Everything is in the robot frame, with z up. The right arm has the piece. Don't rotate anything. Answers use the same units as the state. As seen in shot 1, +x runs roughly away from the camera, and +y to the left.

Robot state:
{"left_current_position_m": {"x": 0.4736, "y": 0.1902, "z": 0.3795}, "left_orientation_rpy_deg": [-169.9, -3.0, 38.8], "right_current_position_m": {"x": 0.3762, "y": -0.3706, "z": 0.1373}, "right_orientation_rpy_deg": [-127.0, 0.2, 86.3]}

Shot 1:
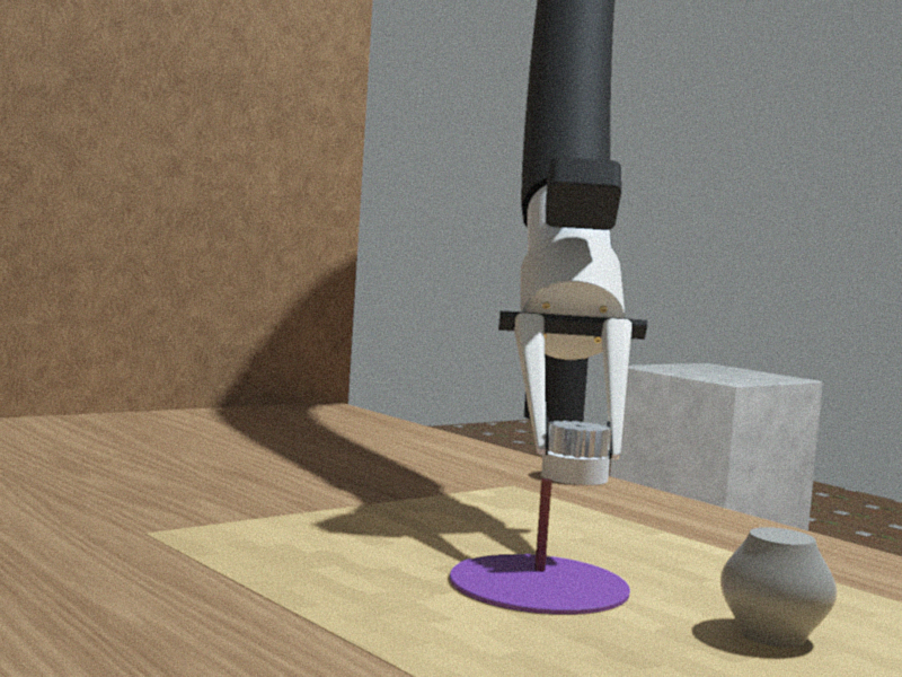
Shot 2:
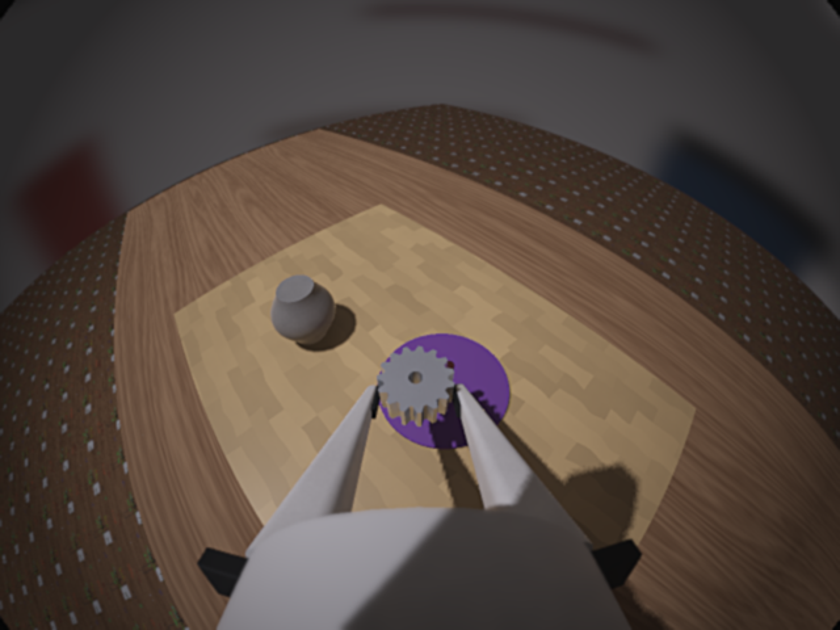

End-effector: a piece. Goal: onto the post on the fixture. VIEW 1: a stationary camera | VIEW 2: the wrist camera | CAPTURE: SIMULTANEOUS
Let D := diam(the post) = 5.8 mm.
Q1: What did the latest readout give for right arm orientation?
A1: [-127.0, 0.2, 86.3]
